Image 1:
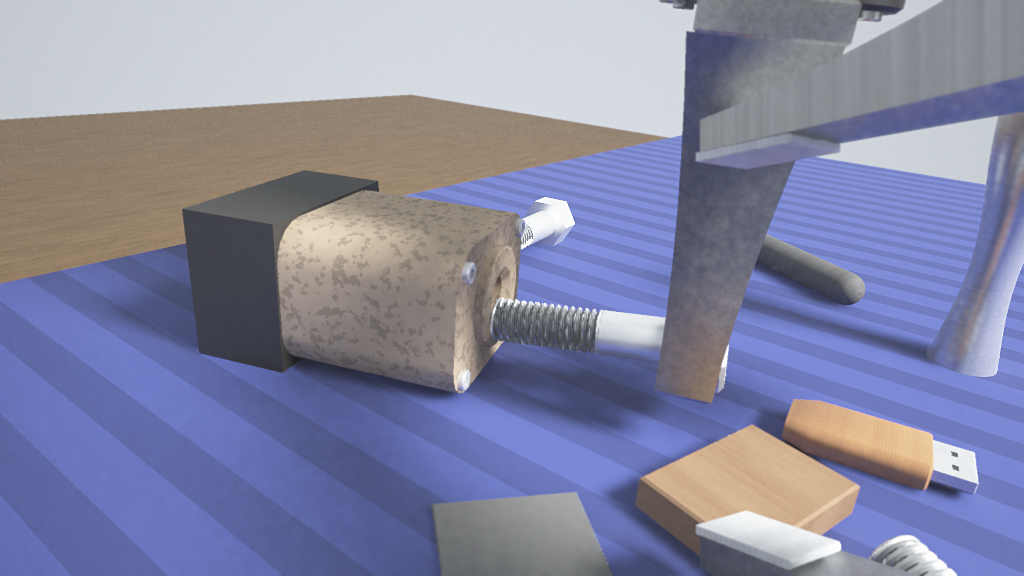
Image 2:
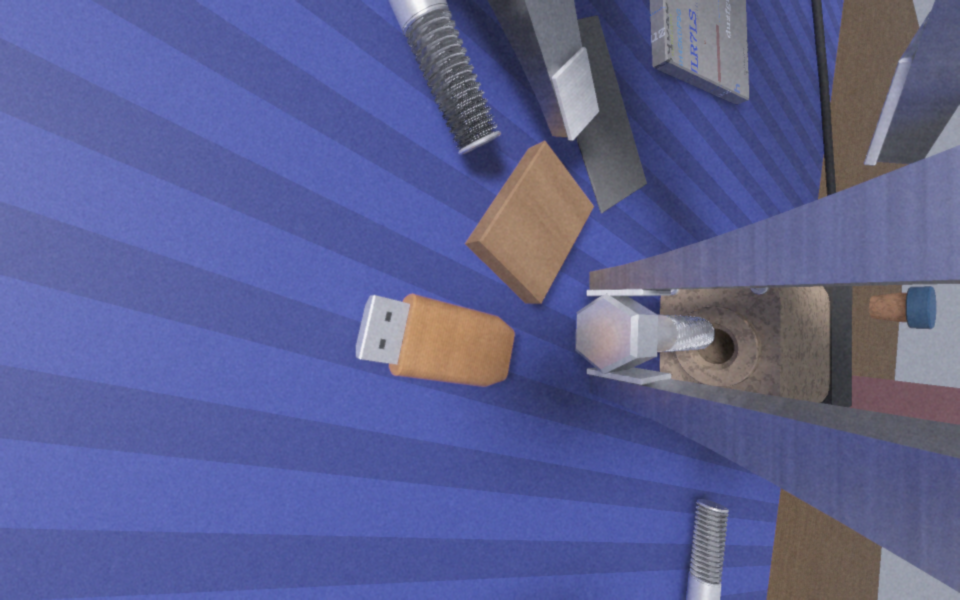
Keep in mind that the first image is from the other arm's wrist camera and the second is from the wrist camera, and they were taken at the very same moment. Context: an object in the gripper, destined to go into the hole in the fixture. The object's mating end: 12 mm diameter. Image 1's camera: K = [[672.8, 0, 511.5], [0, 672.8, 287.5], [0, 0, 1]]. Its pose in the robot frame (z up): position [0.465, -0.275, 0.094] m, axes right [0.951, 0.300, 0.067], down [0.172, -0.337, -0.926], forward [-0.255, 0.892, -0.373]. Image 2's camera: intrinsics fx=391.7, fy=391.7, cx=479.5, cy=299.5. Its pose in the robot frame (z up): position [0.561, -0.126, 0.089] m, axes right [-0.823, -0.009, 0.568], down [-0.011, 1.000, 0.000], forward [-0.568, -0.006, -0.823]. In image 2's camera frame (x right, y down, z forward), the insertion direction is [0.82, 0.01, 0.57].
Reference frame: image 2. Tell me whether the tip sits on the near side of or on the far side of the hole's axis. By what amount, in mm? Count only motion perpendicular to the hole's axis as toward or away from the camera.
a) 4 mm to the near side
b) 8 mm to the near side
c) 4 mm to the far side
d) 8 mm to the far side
c
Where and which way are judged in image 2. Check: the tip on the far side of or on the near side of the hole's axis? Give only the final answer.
far side
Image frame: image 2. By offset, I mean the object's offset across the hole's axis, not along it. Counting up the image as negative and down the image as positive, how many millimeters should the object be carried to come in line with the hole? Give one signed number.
+5 mm
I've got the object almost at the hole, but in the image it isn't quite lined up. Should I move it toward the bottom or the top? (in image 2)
bottom
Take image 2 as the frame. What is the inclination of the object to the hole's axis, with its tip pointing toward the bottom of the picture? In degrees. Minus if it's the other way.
1
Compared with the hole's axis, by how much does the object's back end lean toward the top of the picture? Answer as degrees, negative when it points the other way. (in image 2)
1
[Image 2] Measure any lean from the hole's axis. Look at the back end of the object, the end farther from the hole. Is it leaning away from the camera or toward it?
Toward it
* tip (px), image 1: (496, 318)
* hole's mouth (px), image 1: (500, 296)
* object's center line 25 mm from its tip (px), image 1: (586, 330)
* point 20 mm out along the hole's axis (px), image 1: (571, 309)
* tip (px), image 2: (697, 332)
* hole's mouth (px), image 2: (712, 346)
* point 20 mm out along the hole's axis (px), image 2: (682, 349)
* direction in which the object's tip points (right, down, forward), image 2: [0.77, 0.05, 0.63]
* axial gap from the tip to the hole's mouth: 1 mm
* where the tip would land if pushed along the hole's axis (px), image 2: (698, 332)
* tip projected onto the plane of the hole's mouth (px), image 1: (494, 318)
